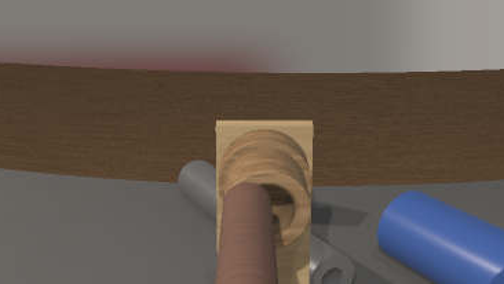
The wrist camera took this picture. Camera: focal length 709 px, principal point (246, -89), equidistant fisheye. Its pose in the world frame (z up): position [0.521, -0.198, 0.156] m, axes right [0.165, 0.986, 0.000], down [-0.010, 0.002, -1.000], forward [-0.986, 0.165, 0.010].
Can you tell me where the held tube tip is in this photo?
(247, 204)
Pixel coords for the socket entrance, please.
(267, 212)
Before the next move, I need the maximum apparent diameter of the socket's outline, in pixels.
57 px
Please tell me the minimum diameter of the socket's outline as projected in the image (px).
51 px
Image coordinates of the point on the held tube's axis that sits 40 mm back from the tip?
(246, 271)
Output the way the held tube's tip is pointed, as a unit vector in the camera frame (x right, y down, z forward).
[0.00, 0.04, 1.00]
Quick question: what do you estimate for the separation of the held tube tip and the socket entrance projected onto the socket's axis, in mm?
8 mm
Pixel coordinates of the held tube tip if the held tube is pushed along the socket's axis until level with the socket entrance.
(247, 193)
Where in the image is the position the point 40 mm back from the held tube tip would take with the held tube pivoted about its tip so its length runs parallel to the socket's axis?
(247, 275)
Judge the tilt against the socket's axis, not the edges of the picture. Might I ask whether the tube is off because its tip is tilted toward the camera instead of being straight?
No
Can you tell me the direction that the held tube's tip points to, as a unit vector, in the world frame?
[-0.99, 0.17, -0.03]
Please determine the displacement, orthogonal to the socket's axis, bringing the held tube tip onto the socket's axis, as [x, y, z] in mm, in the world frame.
[0.9, 5.5, -6.0]
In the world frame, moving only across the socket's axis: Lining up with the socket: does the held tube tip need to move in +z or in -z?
-z
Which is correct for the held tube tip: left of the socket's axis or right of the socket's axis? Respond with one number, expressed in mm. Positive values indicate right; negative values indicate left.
-5
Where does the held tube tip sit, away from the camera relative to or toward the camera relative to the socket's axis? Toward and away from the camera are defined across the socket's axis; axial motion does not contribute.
Toward
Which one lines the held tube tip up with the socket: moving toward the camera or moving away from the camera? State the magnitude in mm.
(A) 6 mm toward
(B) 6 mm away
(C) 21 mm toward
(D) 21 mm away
B
